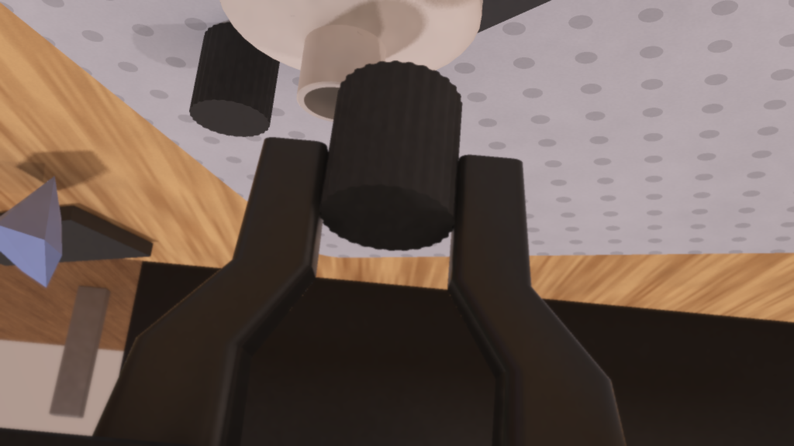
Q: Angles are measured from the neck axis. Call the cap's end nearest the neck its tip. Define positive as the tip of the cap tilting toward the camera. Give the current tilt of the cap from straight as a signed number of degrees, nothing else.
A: -8.7
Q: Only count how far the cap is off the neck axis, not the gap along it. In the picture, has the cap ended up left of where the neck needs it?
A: No
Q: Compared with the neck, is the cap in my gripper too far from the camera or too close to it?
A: It's too close to the camera.
